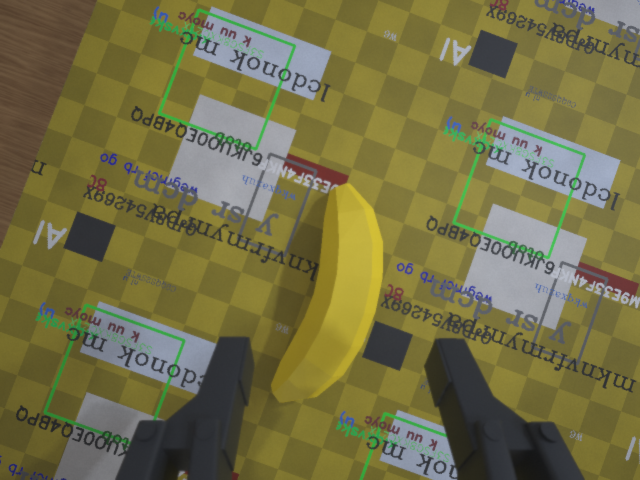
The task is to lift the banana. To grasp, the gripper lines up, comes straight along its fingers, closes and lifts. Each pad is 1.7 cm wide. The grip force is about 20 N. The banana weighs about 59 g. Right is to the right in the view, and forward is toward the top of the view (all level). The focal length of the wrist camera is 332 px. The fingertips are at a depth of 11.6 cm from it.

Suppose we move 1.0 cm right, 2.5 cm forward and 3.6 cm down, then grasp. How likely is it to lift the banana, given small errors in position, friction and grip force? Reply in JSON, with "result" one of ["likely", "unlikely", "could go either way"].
{"result": "could go either way"}
